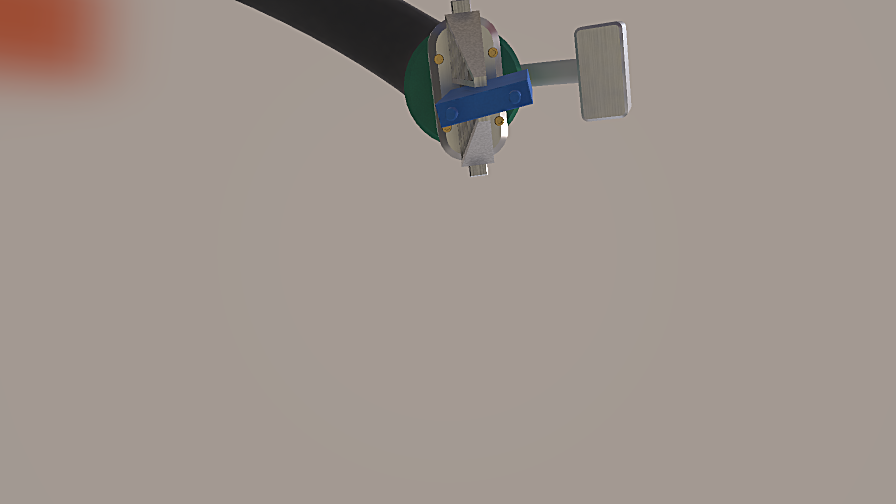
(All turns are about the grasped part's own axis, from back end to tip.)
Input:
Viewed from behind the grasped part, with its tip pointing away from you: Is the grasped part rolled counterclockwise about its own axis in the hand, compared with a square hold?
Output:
No
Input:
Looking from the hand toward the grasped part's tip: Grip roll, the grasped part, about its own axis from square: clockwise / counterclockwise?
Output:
Clockwise
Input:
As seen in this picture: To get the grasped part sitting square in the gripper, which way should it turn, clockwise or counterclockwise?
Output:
Clockwise
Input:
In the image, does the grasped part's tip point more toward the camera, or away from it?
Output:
Toward
